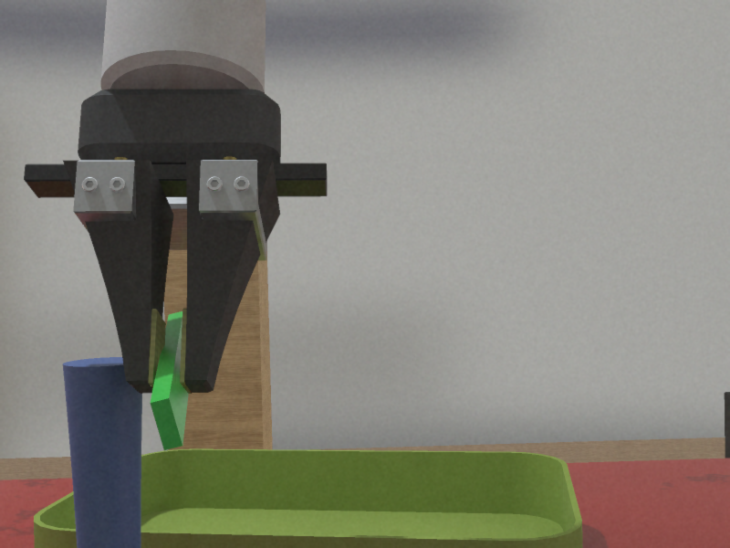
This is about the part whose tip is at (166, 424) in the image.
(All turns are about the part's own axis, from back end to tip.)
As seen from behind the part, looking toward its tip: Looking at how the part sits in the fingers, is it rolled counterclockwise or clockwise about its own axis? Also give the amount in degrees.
12 degrees clockwise
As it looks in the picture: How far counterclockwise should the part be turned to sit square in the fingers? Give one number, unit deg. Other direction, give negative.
-12
